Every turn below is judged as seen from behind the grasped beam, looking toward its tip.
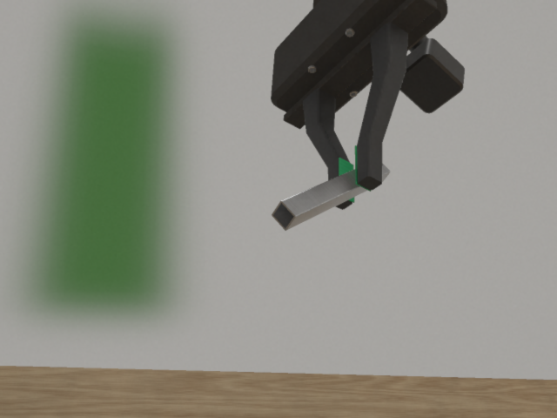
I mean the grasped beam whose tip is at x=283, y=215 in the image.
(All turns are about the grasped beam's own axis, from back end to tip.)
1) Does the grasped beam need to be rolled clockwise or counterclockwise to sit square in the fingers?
Counterclockwise
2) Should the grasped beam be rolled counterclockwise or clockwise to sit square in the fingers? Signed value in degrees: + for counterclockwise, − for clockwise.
+15.0
